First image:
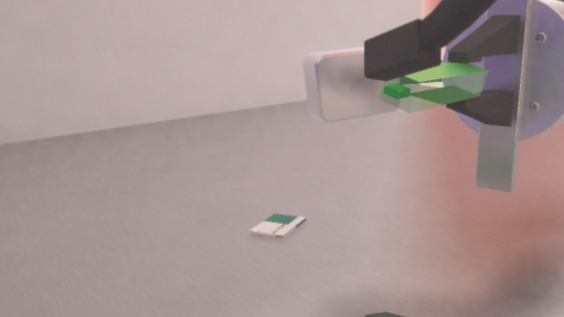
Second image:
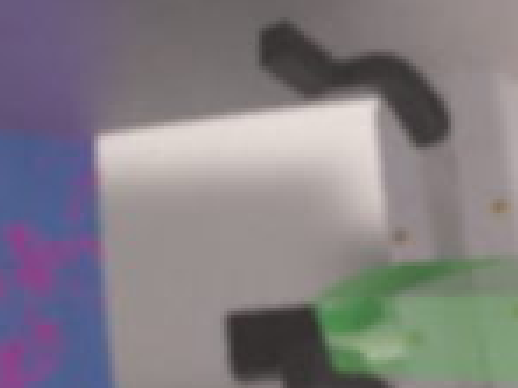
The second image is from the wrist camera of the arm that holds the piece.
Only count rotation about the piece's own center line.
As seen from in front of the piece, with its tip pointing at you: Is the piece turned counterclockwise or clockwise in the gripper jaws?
Clockwise
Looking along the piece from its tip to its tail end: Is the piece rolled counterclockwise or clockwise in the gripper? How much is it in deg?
Clockwise, 16 degrees
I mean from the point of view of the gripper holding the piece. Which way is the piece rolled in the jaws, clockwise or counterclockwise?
Counterclockwise
